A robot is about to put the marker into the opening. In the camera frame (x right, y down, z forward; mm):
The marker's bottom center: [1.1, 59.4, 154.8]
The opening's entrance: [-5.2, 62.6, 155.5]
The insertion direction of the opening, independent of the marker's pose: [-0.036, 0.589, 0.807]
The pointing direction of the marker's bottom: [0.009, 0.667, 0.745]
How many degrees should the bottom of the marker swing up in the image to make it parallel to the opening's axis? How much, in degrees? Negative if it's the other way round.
6
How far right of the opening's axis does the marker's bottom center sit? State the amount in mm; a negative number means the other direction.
6.2
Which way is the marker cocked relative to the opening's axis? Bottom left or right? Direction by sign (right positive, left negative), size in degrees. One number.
3
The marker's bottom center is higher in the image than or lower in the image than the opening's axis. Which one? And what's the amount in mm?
Higher, 2.1 mm
